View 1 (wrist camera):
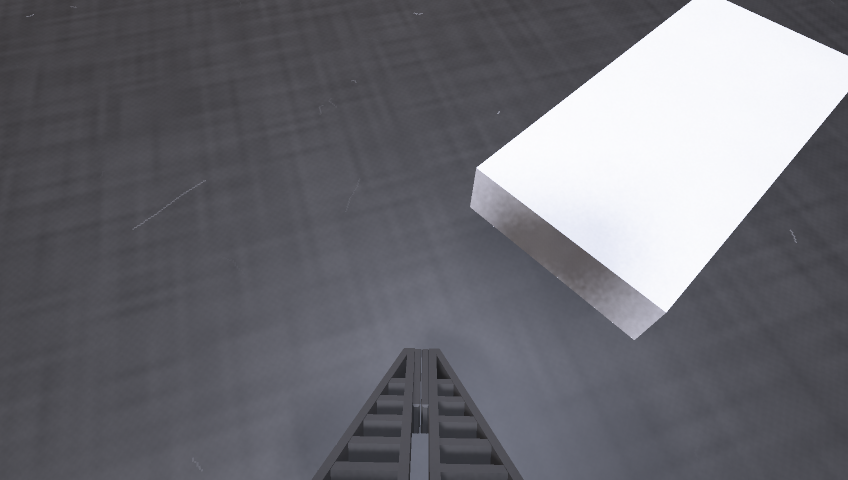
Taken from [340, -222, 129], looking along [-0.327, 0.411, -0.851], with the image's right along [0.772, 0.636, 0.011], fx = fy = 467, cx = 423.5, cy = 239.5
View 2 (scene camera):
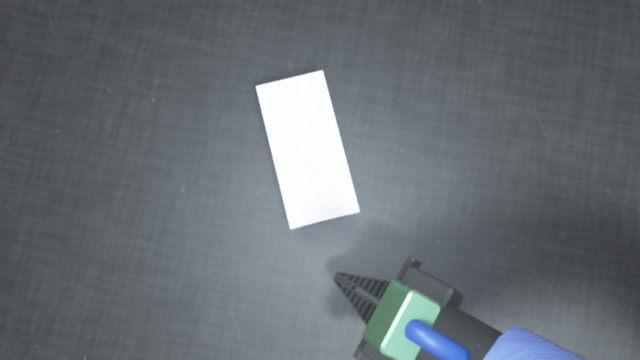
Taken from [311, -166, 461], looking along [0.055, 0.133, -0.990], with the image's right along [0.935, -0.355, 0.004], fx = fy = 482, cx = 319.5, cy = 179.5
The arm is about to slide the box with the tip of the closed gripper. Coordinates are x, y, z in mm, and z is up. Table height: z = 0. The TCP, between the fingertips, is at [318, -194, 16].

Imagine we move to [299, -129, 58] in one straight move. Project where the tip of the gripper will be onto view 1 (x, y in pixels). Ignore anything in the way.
[536, 48]

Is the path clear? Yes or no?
Yes

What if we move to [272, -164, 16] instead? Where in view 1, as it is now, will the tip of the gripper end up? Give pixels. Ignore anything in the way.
[369, 189]

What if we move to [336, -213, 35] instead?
[431, 471]

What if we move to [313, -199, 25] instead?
[392, 348]

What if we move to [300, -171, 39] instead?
[427, 208]

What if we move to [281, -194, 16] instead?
[315, 274]
